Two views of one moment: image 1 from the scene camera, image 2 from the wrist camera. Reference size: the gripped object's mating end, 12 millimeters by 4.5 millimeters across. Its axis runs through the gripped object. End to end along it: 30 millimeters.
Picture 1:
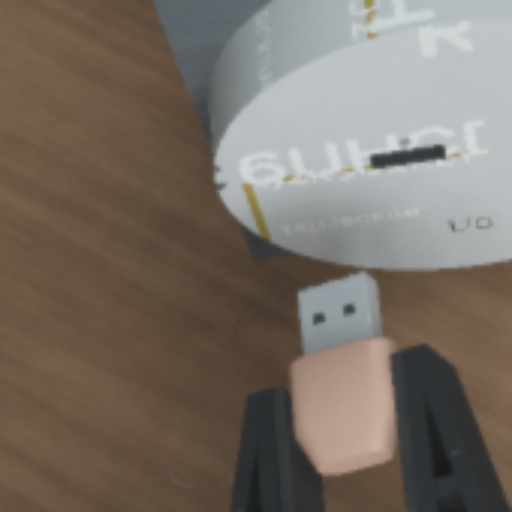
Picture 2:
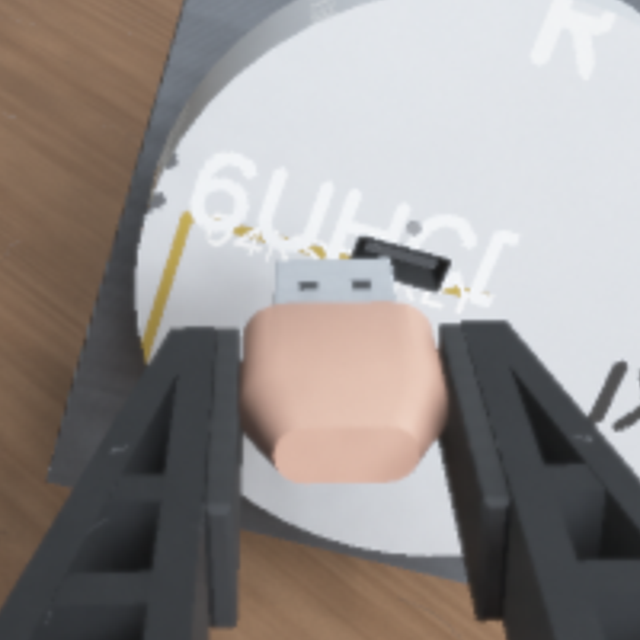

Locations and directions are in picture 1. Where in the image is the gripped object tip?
(337, 286)
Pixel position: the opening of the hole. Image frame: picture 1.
(408, 156)
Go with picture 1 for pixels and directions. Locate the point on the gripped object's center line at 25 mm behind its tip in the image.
(351, 432)
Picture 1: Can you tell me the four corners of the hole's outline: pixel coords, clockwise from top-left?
(368, 154), (444, 143), (447, 158), (372, 169)
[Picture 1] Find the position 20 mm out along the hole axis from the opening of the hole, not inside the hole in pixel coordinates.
(421, 261)
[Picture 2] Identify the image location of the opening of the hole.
(399, 264)
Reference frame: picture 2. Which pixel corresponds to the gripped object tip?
(332, 277)
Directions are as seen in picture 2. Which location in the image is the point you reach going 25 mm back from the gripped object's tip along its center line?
(344, 419)
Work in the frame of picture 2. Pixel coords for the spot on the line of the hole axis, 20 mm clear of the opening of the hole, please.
(416, 346)
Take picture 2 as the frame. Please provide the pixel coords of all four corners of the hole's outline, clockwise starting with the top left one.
(359, 233), (453, 259), (438, 294), (345, 268)
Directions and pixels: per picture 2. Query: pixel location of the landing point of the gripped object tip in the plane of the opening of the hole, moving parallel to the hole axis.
(322, 175)
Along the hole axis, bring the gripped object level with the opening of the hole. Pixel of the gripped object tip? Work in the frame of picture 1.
(322, 142)
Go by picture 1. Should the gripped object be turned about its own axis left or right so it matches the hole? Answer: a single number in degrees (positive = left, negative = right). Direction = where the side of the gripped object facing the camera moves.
-19
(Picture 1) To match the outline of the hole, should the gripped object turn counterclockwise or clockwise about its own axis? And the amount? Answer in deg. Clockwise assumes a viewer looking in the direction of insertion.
clockwise, 19°
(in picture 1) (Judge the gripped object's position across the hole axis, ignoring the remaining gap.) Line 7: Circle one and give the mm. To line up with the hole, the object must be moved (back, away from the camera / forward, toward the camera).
Back, away from the camera, 8 mm
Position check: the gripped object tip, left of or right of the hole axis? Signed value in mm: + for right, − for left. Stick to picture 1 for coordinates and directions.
-14
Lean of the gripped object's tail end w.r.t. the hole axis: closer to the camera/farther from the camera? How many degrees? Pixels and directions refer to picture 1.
farther, 1°
